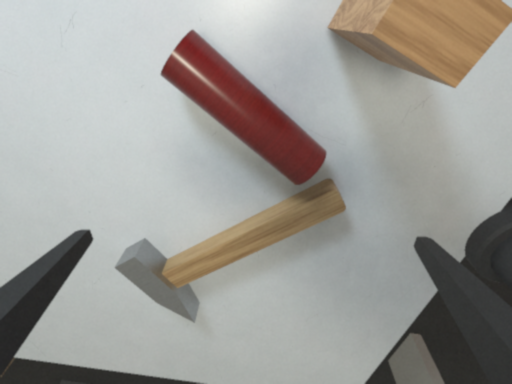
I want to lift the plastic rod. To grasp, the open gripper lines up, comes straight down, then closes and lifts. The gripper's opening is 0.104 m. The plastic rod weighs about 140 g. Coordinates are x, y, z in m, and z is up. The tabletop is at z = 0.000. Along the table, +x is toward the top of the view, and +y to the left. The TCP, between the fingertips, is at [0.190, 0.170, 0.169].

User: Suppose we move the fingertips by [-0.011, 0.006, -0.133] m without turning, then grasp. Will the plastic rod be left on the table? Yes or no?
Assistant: Yes

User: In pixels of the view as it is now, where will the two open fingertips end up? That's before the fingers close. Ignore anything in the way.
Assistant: [181, 131] and [322, 133]

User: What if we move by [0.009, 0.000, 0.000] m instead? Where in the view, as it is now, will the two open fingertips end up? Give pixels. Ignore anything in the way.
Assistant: [83, 211] and [423, 218]

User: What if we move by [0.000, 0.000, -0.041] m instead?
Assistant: [139, 175] and [373, 179]

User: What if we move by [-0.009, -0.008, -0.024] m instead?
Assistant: [147, 214] and [401, 219]
